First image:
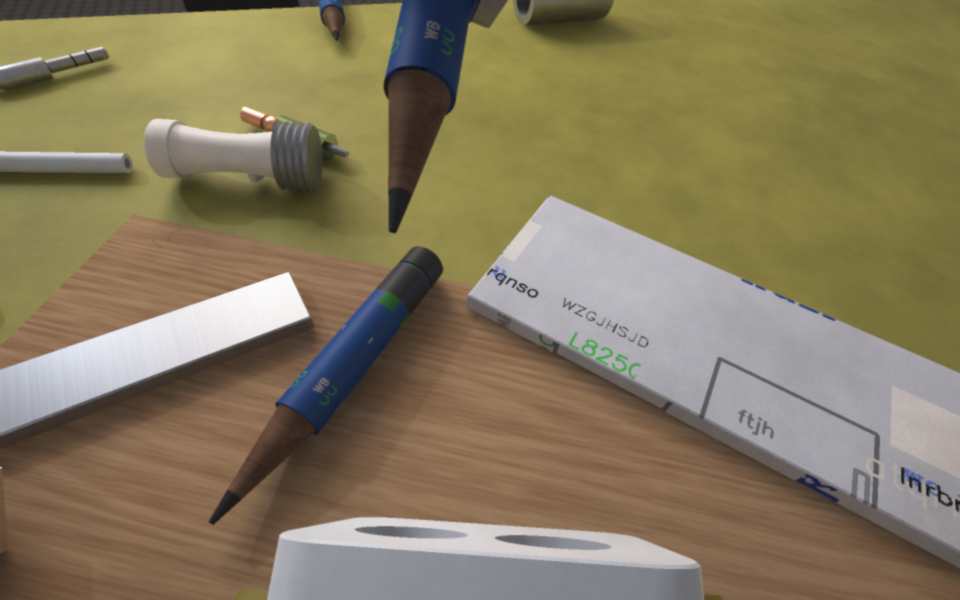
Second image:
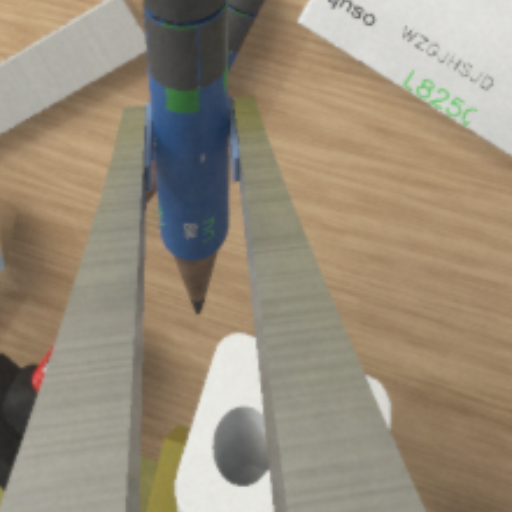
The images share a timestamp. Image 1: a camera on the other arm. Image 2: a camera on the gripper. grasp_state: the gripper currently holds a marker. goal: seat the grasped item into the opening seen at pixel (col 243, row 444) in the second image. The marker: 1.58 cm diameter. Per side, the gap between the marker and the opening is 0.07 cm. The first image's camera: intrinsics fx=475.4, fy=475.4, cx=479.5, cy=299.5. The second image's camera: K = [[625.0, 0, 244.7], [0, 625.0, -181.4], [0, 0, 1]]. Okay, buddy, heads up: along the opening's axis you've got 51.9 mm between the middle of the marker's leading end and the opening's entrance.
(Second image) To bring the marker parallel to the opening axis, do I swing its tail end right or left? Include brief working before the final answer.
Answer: Leading end at [198, 311]
50 mm back along its center line: [192, 175]
If it were straight, that would be at [182, 165]
The difference has a component of 9.3 px right
At about 4.59 px/mm, that's 9.3 / 4.59 = 2.0 mm
Its tail end leans asin(2.0 / 50) = 2° that way, so its leading end points left
Final answer: Left
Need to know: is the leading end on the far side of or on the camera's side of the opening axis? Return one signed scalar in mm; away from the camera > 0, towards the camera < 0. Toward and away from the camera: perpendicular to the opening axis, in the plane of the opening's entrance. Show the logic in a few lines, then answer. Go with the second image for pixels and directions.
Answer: The second image: leading end at [198, 311], opening at [243, 444]
The first image: leading end at [392, 231], opening at [412, 531]
Let g be the gap along the axis, d the offset away from the second image's camera, and s the offset to the right in the second image
s ≈ -8.6 mm
In the second image it looks 24.7 mm out along the axis: 0.41 g + 0.91 d + 0.04 s = 24.7
In the first image it looks 51.9 mm out along the axis: 1.0 g + 0.08 d + 0.02 s = 51.9
Solving: g = 51.7 mm, d = 4.2 mm
Final answer: 4.2
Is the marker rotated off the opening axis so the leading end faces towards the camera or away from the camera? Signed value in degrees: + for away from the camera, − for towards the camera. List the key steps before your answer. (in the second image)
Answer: If it were straight, the marker would be seen about 31° from end-on
It's seen about 28° from end-on
Its tail end leans 31 - 28 = 3° towards the camera, so its leading end points away from the camera
Final answer: 3
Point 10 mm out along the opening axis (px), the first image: [418, 462]
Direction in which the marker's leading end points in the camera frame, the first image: [-0.12, 0.94, -0.33]
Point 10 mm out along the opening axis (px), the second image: [241, 423]
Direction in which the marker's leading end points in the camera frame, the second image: [-0.01, 0.91, 0.41]
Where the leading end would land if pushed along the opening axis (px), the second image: [211, 430]
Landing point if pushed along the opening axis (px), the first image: [350, 527]
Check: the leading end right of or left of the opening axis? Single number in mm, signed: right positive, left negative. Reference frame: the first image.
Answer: -9.3
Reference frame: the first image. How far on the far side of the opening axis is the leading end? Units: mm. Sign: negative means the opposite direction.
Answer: 2.5
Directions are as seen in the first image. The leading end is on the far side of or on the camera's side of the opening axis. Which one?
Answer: Far side
